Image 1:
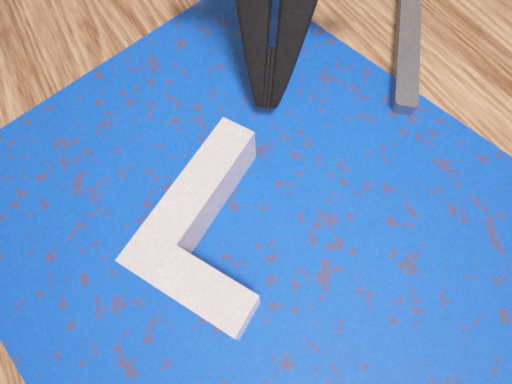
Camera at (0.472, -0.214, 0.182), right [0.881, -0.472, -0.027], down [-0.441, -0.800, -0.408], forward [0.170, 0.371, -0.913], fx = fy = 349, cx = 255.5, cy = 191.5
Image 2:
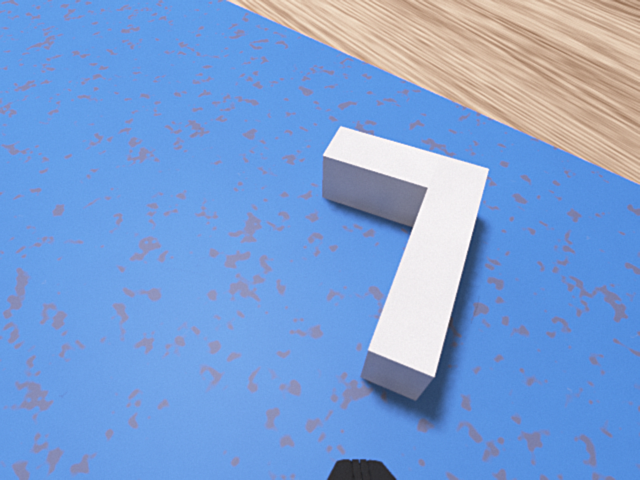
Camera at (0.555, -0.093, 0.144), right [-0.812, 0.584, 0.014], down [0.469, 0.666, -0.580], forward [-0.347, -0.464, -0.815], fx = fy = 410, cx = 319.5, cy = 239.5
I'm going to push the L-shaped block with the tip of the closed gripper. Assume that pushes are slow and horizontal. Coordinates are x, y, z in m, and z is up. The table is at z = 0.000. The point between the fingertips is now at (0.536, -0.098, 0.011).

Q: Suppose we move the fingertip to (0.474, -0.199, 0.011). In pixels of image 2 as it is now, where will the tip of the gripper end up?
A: (325, 169)

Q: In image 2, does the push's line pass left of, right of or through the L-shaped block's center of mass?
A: Left of it

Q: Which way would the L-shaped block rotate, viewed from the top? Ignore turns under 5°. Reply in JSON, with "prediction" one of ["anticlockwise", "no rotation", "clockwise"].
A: {"prediction": "clockwise"}
